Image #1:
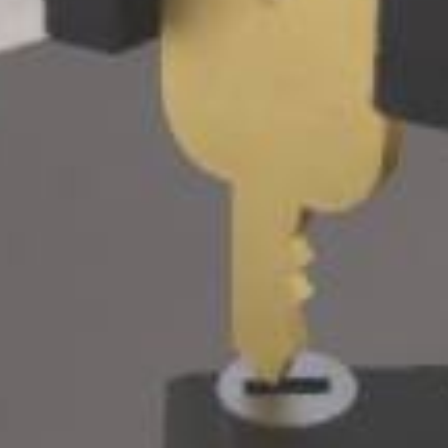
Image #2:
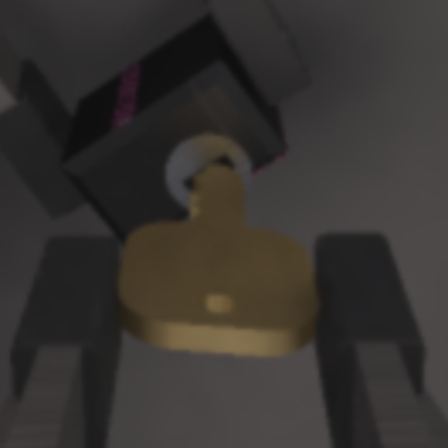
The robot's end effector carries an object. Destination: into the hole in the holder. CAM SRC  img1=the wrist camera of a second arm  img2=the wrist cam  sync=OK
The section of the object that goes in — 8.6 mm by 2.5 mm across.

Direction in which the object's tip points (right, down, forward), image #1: [-0.03, 0.92, 0.40]
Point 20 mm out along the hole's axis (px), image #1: [289, 215]

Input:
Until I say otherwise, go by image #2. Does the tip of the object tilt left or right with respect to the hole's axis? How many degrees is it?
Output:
1° right
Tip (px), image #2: [216, 171]
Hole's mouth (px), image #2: [208, 174]
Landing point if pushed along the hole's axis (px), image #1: [271, 388]
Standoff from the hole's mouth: 1.6 mm
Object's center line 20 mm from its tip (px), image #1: [275, 204]
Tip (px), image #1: [271, 375]

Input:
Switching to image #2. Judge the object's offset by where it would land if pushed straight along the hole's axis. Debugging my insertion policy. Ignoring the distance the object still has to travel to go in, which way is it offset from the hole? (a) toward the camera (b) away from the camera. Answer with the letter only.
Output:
a

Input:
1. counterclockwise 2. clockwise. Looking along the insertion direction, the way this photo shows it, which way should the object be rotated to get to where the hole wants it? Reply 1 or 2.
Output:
1

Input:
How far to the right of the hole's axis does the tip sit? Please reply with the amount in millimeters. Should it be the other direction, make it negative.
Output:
1.3
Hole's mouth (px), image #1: [287, 386]
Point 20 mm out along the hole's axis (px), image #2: [211, 233]
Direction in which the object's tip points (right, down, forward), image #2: [0.00, -0.23, 0.97]
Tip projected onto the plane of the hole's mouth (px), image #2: [215, 167]
